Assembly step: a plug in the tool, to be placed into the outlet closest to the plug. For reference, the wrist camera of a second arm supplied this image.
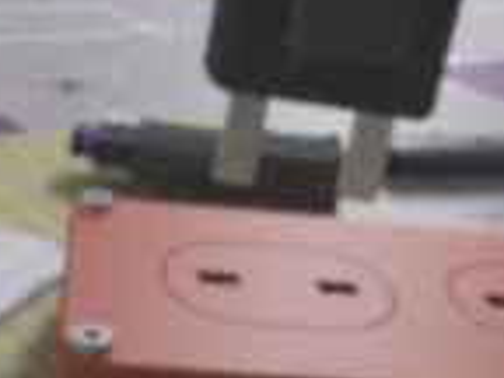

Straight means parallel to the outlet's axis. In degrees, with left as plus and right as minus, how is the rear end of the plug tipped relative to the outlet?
-3°

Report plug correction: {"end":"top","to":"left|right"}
{"end":"top","to":"left"}

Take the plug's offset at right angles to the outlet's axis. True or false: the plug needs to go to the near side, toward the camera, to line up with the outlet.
False

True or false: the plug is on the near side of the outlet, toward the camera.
True

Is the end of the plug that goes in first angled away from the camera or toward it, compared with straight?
toward

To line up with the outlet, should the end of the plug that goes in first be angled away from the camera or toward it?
away
